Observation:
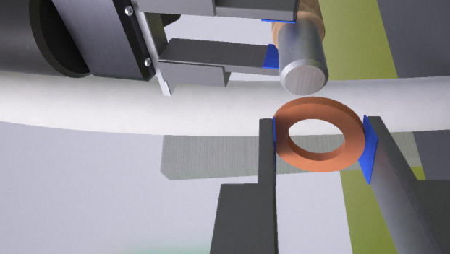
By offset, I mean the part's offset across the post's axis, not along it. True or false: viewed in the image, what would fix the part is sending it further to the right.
False
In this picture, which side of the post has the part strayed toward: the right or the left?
It has strayed toward the right.
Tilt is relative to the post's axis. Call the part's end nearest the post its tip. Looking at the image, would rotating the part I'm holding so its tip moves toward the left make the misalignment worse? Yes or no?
No
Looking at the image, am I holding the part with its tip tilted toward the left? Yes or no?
No
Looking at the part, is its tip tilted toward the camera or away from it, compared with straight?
away
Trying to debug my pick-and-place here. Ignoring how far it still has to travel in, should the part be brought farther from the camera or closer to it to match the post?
Closer
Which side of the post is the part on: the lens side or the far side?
the far side
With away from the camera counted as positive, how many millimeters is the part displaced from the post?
5 mm
